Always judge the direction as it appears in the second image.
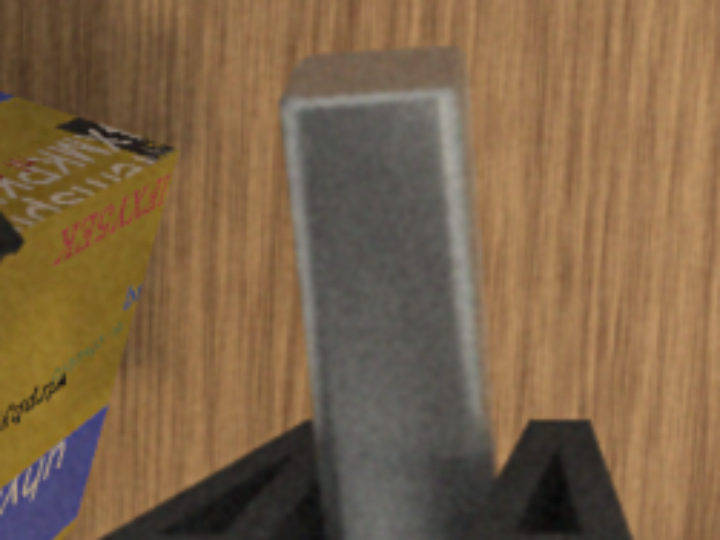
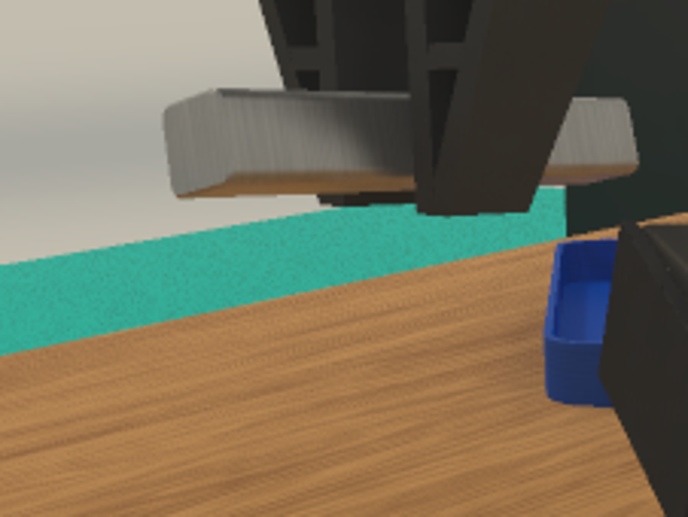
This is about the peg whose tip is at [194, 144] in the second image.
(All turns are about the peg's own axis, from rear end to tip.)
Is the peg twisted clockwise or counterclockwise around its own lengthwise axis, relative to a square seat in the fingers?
counterclockwise
